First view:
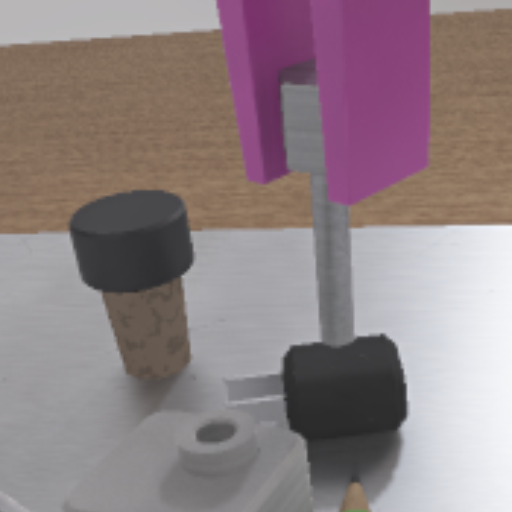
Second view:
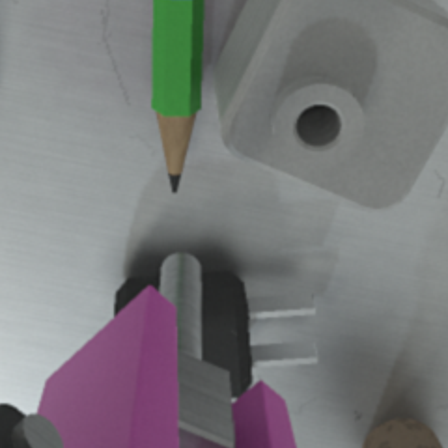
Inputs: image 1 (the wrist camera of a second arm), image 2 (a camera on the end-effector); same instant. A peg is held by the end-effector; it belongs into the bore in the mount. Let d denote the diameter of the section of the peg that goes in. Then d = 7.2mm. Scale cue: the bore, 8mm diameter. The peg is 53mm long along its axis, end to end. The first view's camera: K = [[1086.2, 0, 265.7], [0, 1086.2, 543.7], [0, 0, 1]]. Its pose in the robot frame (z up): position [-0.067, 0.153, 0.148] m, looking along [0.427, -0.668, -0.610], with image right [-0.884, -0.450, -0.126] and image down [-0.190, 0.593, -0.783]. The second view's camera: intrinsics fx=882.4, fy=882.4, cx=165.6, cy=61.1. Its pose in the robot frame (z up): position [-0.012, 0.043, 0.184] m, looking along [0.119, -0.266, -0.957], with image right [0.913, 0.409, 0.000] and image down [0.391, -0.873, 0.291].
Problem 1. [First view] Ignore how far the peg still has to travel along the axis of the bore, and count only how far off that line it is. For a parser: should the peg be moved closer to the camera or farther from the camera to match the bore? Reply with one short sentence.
It should be moved closer to the camera.
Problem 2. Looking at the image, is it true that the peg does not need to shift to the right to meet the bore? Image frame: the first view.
Yes
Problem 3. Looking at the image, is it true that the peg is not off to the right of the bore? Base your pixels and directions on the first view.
No
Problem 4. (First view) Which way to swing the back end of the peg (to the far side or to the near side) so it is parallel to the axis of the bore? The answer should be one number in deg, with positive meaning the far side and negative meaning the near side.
2
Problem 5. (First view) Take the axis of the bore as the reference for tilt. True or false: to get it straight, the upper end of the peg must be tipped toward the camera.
False
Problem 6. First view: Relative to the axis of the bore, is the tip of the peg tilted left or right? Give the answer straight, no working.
Left
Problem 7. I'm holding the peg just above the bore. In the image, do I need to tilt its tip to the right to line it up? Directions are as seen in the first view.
Yes
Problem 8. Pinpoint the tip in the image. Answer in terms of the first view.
[337, 337]
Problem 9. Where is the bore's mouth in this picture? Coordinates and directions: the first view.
[215, 430]
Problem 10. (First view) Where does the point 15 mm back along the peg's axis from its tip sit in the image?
[334, 271]
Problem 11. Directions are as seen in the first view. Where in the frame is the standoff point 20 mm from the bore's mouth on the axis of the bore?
[198, 337]
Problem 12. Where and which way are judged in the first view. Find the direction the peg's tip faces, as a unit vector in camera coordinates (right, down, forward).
[0.09, 0.76, 0.64]
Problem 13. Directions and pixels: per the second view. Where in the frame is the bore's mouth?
[319, 126]
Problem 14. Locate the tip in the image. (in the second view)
[181, 270]
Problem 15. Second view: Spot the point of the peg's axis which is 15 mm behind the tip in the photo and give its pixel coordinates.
[179, 314]
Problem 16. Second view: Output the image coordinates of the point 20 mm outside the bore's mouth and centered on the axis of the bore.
[340, 173]
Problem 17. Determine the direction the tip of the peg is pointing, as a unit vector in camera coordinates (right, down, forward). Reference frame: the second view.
[0.04, -0.25, 0.97]
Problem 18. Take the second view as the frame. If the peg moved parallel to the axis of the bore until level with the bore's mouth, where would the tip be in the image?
[180, 259]
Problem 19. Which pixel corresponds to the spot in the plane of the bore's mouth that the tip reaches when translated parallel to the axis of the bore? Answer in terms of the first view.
[339, 354]
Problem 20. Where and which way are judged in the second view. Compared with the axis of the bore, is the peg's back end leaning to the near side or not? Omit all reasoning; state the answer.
Yes
